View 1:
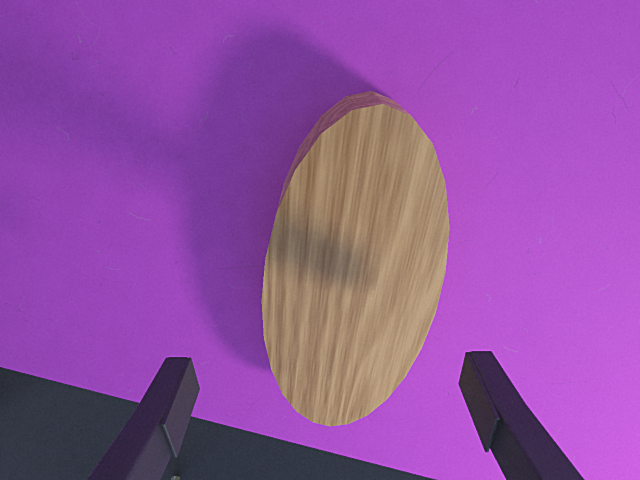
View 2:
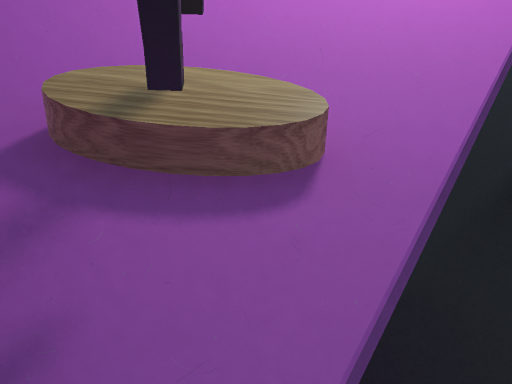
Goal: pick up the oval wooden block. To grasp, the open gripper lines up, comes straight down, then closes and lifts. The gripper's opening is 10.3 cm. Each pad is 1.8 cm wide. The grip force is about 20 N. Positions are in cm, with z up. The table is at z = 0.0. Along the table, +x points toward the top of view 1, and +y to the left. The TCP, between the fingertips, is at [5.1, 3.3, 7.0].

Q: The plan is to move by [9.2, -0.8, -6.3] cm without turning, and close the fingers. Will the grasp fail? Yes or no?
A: Yes
